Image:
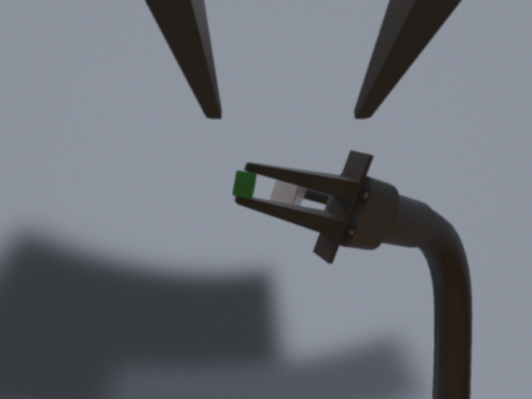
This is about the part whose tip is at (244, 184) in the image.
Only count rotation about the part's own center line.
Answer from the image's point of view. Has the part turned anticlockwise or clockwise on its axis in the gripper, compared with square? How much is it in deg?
Anticlockwise, 8°
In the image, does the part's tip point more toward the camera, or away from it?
Toward
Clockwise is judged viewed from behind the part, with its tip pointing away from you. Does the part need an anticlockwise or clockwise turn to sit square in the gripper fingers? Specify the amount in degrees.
Anticlockwise, 8°
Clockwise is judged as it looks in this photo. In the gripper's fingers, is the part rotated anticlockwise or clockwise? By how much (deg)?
Anticlockwise, 8°
